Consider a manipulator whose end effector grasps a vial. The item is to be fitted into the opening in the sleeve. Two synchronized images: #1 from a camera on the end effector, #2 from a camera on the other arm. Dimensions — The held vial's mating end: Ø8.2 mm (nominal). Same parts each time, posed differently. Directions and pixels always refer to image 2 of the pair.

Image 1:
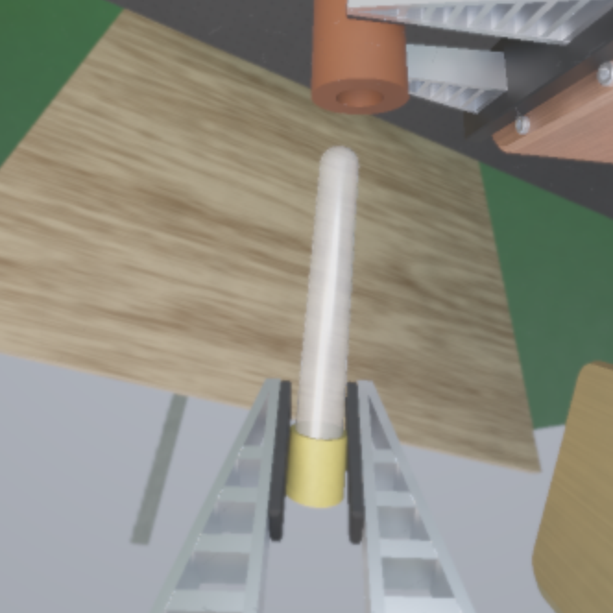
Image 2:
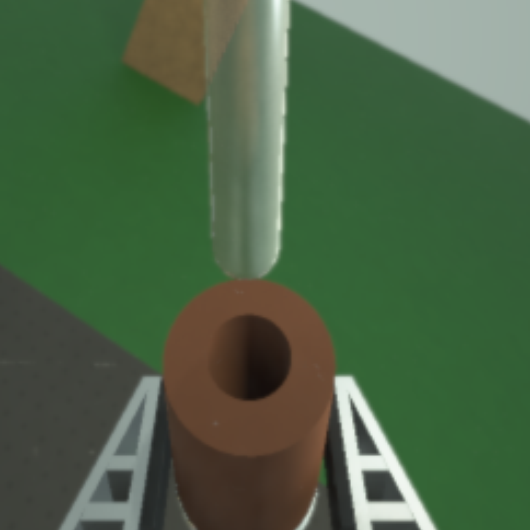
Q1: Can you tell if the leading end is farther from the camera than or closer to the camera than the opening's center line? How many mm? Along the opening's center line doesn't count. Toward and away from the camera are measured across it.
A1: 4.2 mm farther

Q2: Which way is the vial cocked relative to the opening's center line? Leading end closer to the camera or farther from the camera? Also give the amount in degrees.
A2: 4 degrees closer

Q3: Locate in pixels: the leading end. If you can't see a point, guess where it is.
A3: (245, 267)

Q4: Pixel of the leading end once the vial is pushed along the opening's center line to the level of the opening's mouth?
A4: (244, 323)

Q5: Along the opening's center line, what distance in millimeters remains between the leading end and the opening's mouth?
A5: 11.4 mm

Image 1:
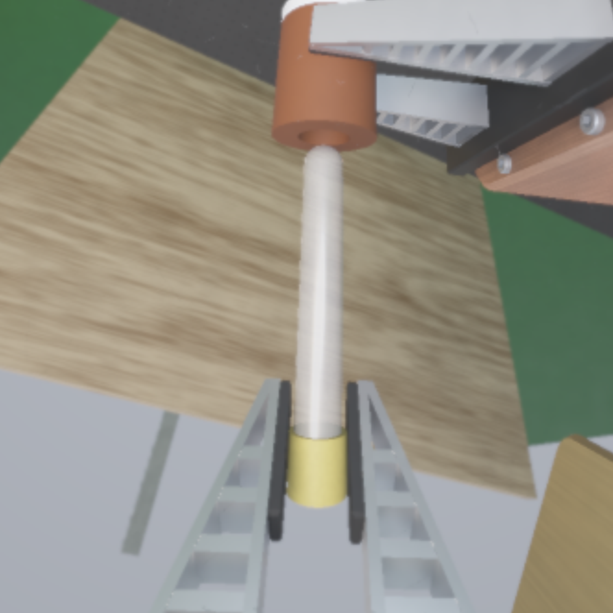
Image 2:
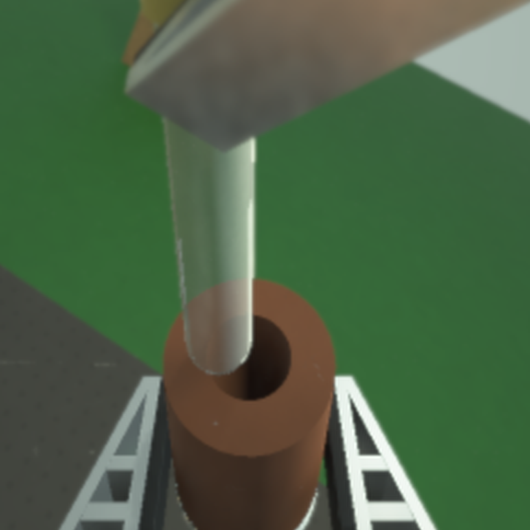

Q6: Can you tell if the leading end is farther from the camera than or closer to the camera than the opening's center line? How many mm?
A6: 0.3 mm closer

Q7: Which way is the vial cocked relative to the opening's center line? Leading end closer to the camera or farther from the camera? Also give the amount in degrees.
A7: 1 degree farther

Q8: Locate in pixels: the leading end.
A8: (219, 354)

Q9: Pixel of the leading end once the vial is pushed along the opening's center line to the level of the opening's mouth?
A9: (219, 357)

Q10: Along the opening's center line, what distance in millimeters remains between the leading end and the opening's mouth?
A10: 0.7 mm

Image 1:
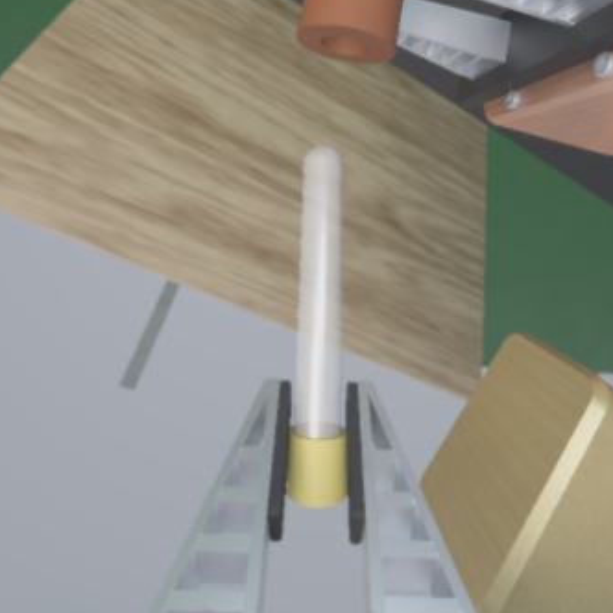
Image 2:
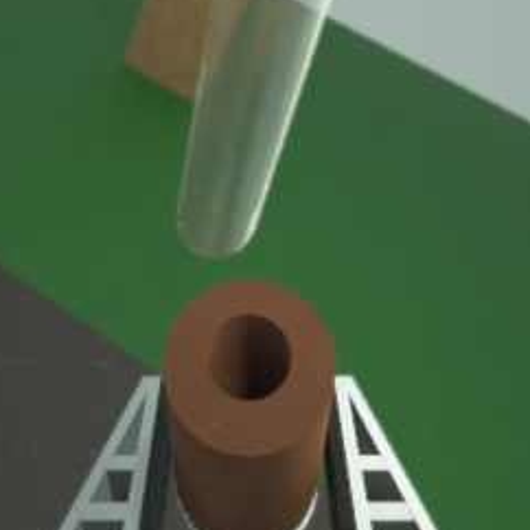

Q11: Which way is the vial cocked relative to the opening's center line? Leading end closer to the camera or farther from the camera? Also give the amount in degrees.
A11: 9 degrees farther

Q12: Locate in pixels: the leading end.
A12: (211, 236)

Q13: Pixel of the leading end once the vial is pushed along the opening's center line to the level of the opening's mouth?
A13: (214, 354)

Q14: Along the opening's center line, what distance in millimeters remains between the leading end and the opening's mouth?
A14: 22.0 mm
